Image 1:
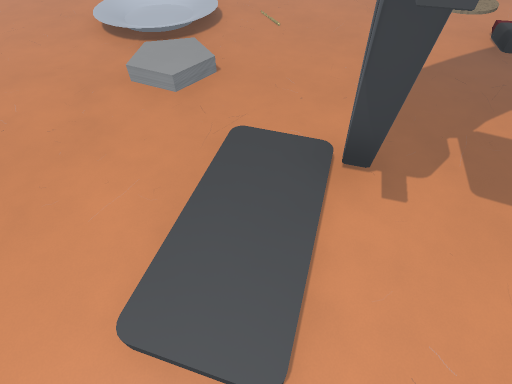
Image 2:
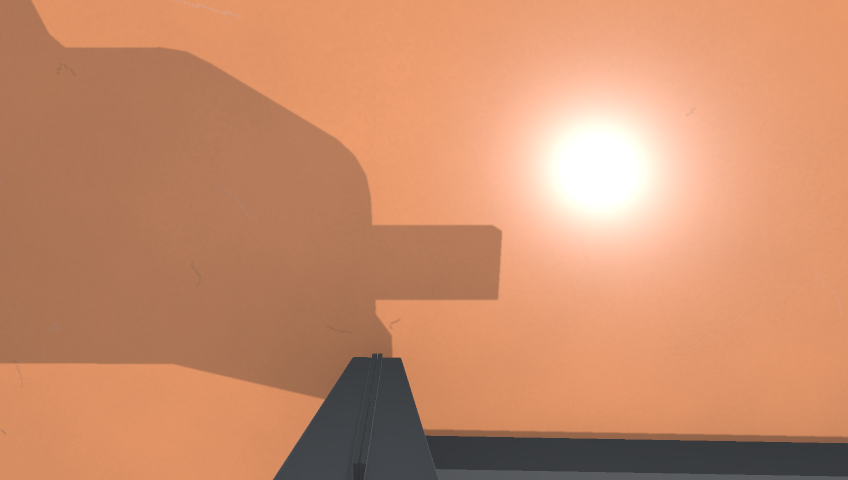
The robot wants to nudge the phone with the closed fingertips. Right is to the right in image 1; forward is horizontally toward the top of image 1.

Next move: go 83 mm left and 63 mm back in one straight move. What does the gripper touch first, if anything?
The phone
